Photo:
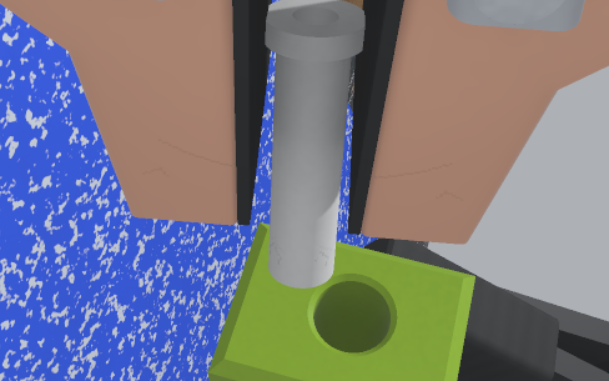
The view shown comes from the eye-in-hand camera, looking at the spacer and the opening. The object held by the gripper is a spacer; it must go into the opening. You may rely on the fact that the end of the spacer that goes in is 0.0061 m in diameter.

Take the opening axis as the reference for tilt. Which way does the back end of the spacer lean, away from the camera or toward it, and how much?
Away from the camera, 24 degrees.
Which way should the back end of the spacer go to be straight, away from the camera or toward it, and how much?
Toward the camera, 24 degrees.
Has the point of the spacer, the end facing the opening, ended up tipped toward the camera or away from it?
Toward the camera
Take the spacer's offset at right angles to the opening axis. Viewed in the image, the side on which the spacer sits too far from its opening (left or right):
Left
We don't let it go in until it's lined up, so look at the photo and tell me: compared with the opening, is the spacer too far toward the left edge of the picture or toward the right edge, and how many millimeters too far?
Toward the left edge, 5.4 mm
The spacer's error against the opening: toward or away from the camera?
Toward
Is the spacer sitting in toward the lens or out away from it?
in
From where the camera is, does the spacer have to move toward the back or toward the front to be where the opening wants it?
back
